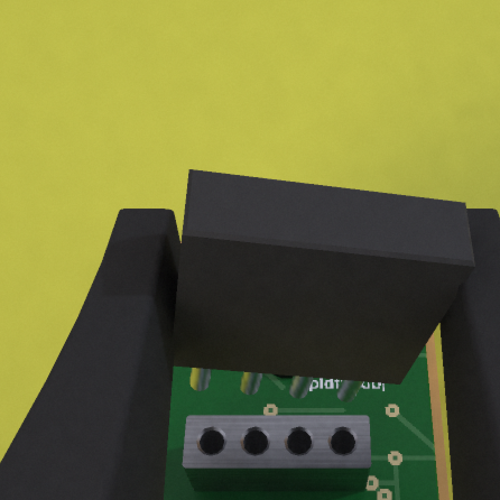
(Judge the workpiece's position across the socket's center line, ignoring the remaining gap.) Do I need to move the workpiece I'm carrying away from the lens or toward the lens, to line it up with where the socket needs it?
I need to move it toward the lens.
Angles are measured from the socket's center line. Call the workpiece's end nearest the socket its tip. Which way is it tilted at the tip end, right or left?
left
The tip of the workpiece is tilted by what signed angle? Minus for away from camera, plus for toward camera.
+1.8°
